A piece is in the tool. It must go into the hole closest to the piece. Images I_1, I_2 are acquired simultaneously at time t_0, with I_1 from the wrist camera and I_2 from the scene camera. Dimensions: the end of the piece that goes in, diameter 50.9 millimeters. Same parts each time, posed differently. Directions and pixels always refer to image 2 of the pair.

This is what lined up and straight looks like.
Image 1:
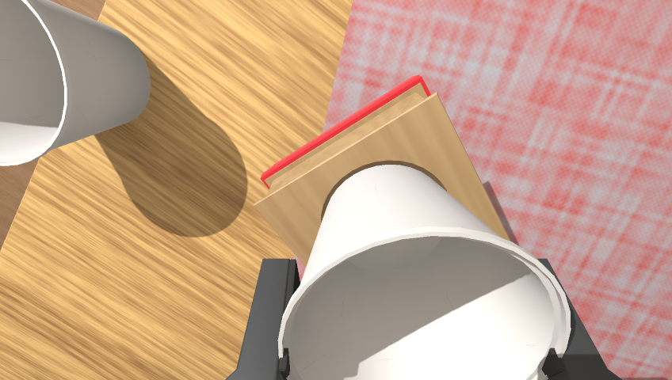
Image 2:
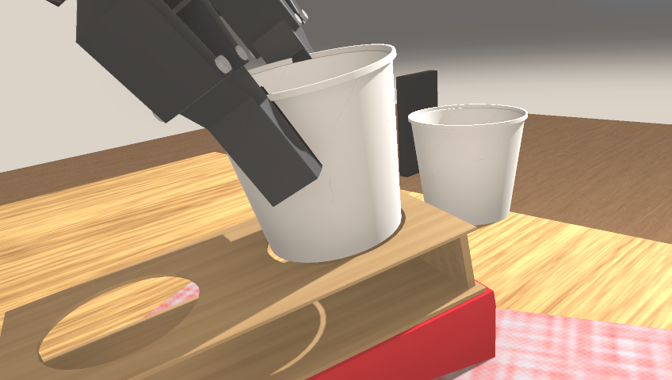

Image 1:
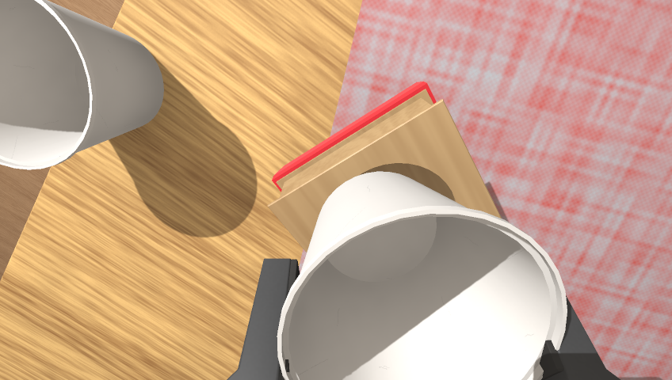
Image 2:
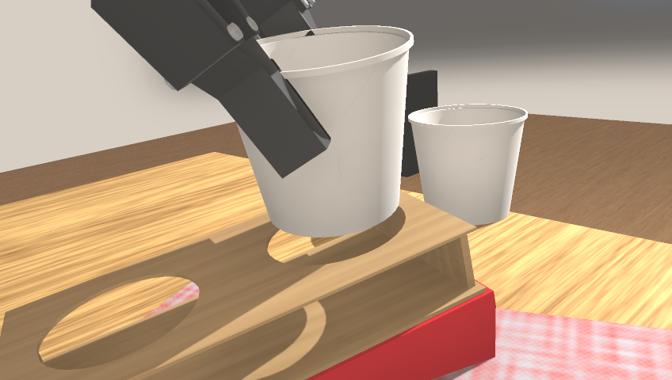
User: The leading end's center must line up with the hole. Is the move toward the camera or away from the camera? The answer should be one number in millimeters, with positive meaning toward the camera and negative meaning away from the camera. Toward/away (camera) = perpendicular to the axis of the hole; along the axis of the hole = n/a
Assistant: +7.7
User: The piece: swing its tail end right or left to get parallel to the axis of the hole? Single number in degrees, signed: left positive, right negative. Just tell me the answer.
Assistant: +5
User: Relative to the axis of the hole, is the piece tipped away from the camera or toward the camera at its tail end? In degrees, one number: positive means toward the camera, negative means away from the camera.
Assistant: +4
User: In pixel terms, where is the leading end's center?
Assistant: (333, 204)

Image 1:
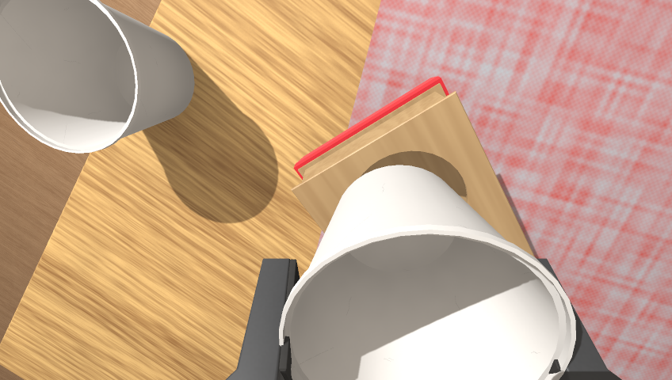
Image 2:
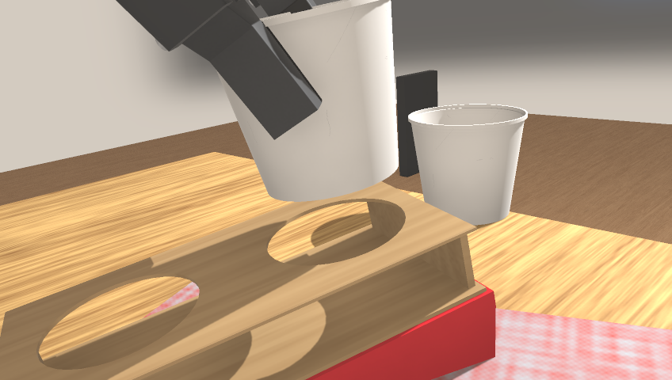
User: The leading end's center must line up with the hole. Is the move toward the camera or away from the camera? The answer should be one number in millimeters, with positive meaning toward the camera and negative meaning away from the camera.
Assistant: +7.3
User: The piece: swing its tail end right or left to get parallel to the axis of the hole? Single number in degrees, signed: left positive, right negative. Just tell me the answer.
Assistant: +1
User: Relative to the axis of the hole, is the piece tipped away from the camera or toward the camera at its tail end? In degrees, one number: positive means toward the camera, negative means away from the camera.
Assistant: -3
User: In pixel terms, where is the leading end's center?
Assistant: (332, 175)

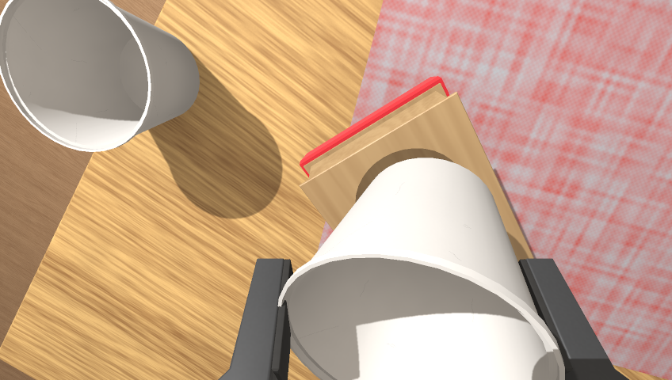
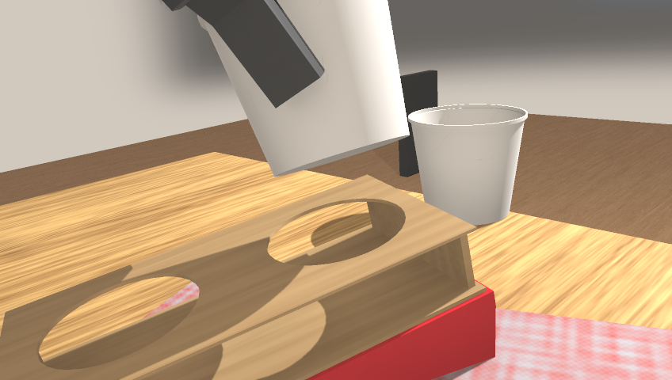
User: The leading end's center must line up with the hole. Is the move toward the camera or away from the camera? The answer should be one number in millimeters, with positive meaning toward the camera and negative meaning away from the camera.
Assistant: -1.6
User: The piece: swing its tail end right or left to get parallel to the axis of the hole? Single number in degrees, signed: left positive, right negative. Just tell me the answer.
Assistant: -3
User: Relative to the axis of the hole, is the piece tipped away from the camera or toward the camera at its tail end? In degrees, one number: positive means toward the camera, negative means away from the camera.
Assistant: -20
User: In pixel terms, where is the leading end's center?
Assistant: (341, 156)

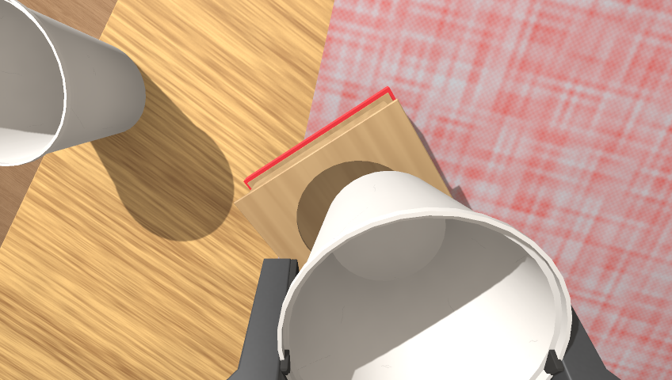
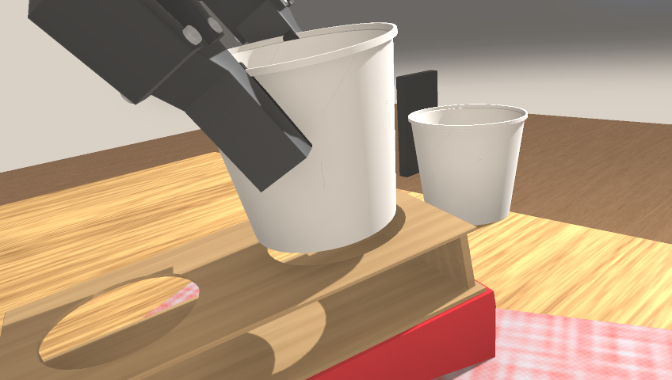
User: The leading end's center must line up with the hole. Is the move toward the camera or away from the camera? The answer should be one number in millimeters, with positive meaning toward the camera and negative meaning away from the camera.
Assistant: -10.8
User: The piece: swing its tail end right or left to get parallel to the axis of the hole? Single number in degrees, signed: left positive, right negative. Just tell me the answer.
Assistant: +2
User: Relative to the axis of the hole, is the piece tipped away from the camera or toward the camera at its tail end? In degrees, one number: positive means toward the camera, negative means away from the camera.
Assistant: +1
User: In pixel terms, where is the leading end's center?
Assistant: (325, 218)

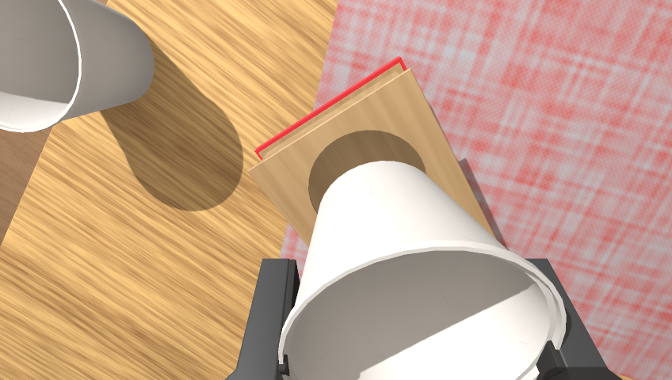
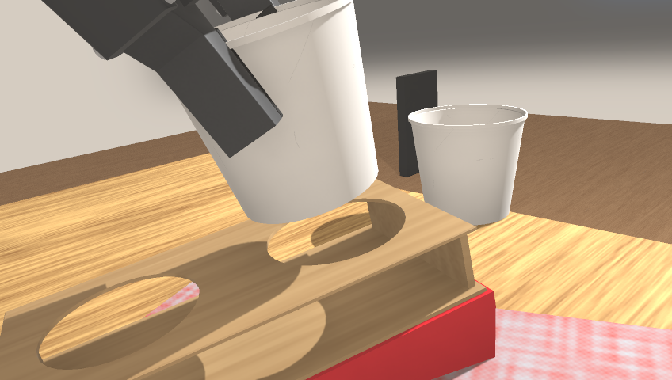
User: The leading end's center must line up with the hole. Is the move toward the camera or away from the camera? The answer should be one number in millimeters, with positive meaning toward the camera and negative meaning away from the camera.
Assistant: -2.5
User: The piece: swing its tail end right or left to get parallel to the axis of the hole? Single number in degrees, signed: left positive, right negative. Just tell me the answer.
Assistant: -4
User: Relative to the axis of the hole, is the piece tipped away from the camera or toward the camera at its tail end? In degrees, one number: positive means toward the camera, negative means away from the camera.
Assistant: +2
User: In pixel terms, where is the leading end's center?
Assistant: (310, 187)
